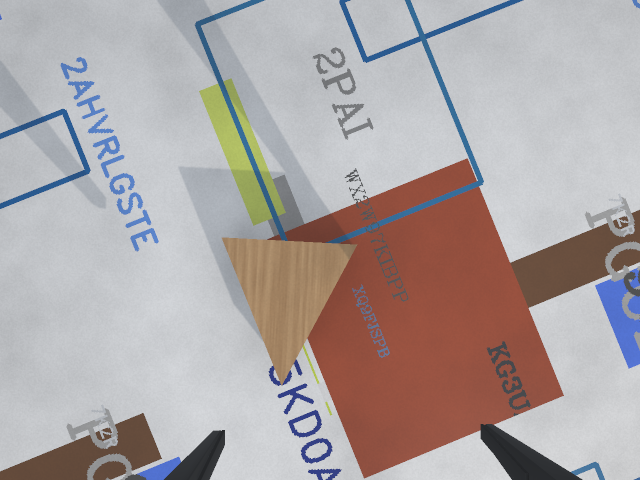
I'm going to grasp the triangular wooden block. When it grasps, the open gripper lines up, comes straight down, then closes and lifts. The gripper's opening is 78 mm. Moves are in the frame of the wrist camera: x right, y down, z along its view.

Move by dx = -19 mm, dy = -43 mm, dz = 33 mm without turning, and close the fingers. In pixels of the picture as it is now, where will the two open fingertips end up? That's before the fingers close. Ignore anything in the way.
(194, 284) and (396, 281)

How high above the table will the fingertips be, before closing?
17 mm

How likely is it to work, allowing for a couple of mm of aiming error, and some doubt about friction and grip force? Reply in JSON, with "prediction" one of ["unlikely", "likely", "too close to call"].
{"prediction": "likely"}
